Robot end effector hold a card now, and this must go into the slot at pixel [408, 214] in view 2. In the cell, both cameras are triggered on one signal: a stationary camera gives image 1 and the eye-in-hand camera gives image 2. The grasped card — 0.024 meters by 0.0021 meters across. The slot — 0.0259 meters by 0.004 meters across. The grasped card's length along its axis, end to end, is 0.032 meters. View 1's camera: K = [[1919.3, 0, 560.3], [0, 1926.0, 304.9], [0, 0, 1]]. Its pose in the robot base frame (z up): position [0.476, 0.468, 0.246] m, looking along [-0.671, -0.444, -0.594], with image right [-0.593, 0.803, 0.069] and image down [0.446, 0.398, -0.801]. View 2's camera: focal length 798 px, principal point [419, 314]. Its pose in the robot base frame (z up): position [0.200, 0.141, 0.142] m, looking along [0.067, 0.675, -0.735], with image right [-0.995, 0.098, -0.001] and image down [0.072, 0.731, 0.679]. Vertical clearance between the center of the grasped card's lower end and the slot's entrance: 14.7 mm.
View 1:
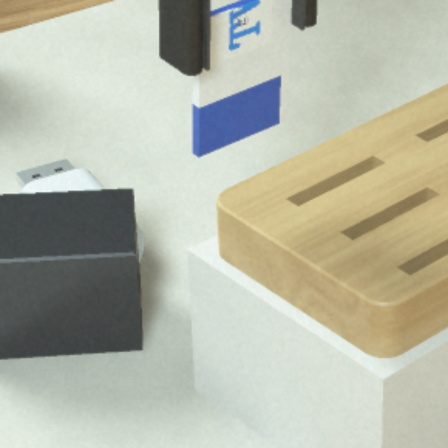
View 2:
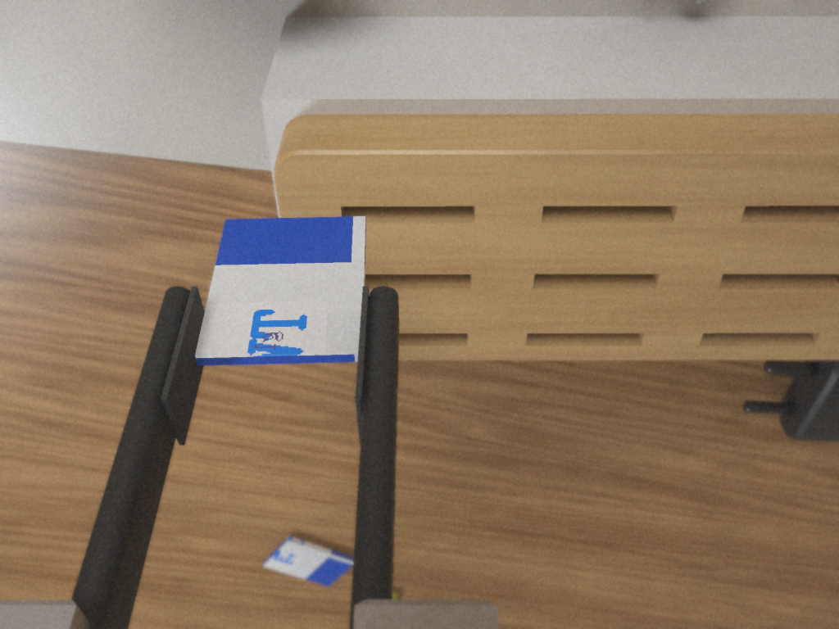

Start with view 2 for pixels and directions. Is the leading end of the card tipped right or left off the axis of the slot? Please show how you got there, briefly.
Leading end at [296, 221]
30 mm back along its center line: [280, 349]
If it were straight, that would be at [272, 344]
The difference has a component of 7.8 px right
At about 6.93 px/mm, that's 7.8 / 6.93 = 1.1 mm
Its back end leans asin(1.1 / 30) = 2° that way, so its leading end points left
So: Left

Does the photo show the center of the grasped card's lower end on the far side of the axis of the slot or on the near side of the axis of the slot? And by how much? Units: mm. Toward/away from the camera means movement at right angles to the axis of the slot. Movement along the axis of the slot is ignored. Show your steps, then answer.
View 2: leading end at [296, 221], slot at [408, 214]
View 1: leading end at [240, 137], slot at [336, 180]
Let g be the gap along the axis, d the offset away from view 2's camera, and s the offset to the right in view 2
s ≈ -20.1 mm
In view 2 it looks 1.6 mm out along the axis: 0.58 g + 0.81 d + 0.09 s = 1.6
In view 1 it looks 8.9 mm out along the axis: 0.84 g - 0.45 d + 0.31 s = 8.9
Solving: g = 14.6 mm, d = -6.3 mm
So: 6.3 mm to the near side

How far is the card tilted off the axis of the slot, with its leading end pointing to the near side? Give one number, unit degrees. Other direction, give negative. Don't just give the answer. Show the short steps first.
If it were straight, the card would be seen about 37° from end-on
It's seen about 39° from end-on
Its back end leans 39 - 37 = 2° to the far side, so its leading end points to the near side
So: 2

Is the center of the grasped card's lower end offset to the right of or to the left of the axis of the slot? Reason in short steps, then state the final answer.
Leading end at [296, 221], slot at [408, 214]
Gap along the axis ≈ 14.7 mm
Pushed straight in, it lands at [305, 175]
Its miss has a component of 106.1 px left
Scale that way ≈ 5.28 px/mm
Offset = 106.1 / 5.28 = 20.1 mm
So: Left
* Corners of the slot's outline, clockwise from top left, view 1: [285, 198], [373, 155], [385, 162], [298, 206]
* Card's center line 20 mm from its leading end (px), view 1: [242, 54]
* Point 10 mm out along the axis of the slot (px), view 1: [336, 141]
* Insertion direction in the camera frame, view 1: [-0.07, 0.80, 0.59]
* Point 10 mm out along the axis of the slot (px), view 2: [407, 246]
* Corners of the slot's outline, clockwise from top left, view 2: [340, 206], [475, 206], [474, 223], [342, 223]
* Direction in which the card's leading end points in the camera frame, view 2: [-0.03, -0.71, 0.71]
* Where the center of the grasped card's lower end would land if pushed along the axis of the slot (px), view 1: [242, 195]
